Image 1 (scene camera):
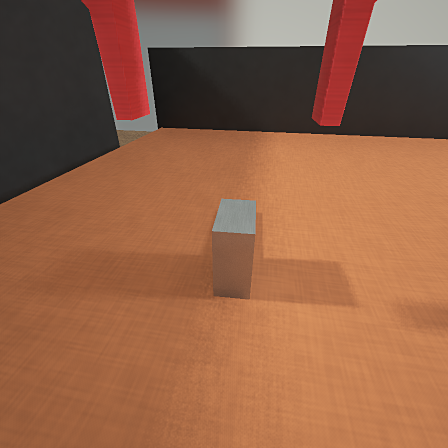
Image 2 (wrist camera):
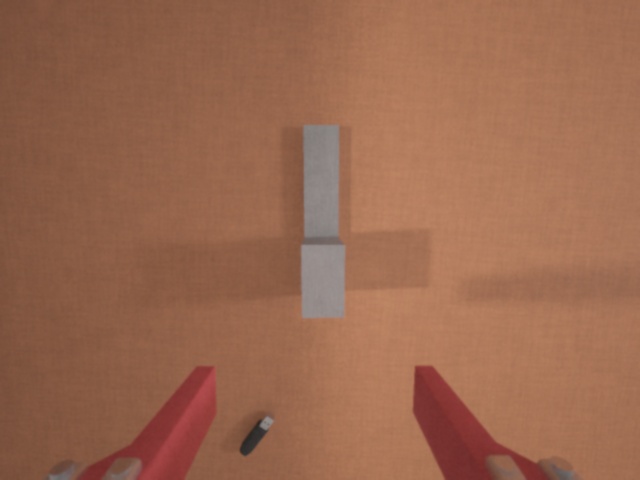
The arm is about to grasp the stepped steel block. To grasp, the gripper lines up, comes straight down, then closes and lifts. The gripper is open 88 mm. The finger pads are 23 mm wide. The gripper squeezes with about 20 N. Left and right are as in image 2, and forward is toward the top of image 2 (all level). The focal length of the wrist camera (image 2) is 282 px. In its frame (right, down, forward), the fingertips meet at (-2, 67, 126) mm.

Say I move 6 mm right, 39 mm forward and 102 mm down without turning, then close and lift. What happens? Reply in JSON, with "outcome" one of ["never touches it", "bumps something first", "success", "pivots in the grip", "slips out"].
{"outcome": "success"}
